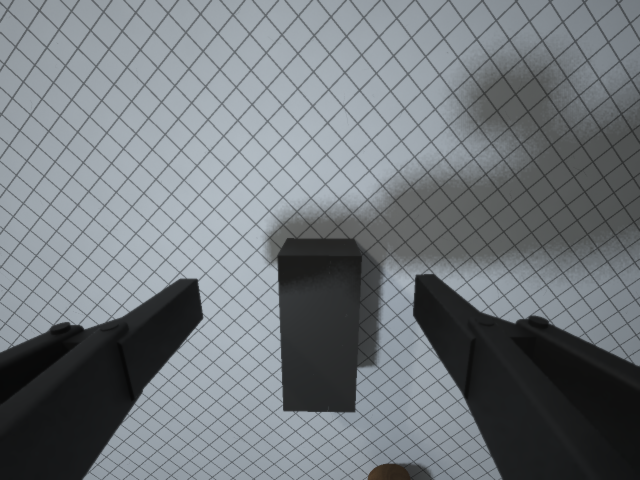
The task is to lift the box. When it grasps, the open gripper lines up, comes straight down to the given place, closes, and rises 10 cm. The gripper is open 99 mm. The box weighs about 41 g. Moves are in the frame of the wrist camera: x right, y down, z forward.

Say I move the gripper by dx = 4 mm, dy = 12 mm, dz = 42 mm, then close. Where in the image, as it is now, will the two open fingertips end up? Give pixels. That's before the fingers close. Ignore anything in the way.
(237, 303) and (396, 300)

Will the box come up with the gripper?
Yes

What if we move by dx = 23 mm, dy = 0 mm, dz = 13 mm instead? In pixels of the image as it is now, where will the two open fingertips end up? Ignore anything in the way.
(257, 293) and (451, 290)

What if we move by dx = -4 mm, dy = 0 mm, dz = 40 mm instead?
(223, 284) and (384, 281)
